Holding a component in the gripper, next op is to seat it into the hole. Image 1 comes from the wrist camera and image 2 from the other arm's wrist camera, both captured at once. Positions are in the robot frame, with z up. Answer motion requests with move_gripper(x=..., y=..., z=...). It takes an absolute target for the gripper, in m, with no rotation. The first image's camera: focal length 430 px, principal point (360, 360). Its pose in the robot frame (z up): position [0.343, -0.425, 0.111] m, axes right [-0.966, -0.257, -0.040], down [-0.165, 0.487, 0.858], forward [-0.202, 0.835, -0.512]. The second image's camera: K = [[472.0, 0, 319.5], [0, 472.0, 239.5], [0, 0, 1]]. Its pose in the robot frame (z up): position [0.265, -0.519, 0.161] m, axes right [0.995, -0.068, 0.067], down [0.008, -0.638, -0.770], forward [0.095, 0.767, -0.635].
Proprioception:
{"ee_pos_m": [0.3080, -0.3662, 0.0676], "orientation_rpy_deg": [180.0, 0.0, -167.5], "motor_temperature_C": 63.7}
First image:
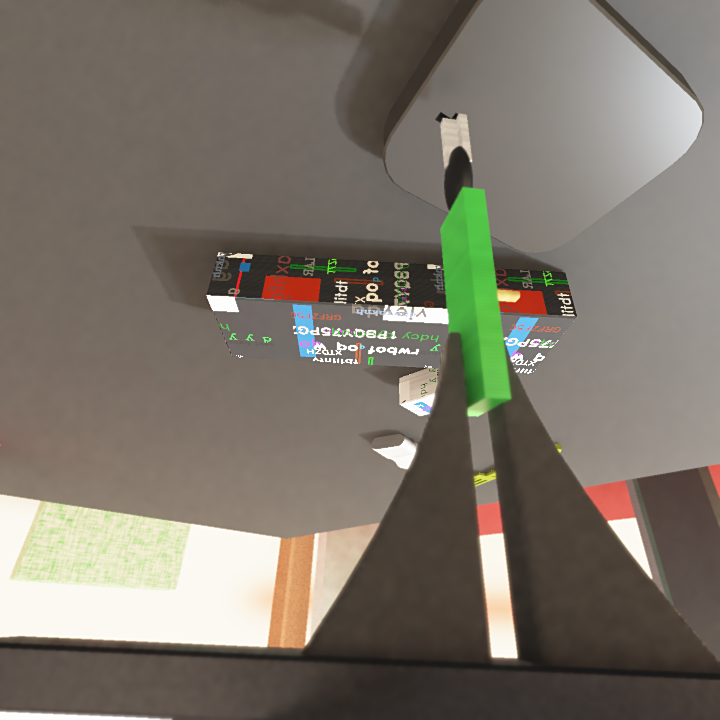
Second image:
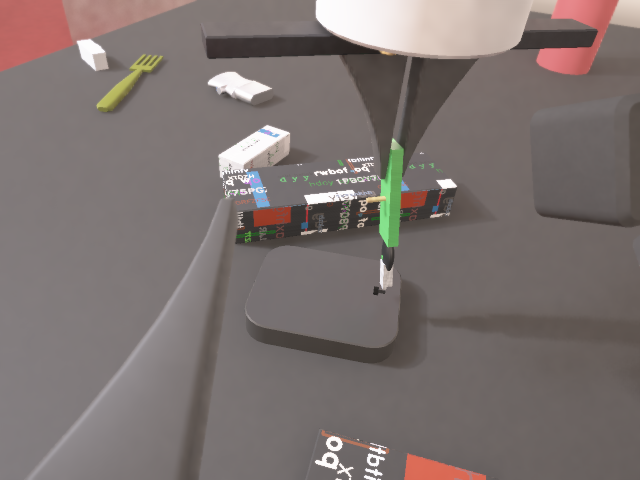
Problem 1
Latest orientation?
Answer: [180.0, 0.0, -167.5]

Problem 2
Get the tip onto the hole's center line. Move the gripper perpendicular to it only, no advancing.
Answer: move_gripper(x=0.3067, y=-0.3621, z=0.0676)

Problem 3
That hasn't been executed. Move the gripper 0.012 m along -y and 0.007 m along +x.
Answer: move_gripper(x=0.3150, y=-0.3782, z=0.0676)
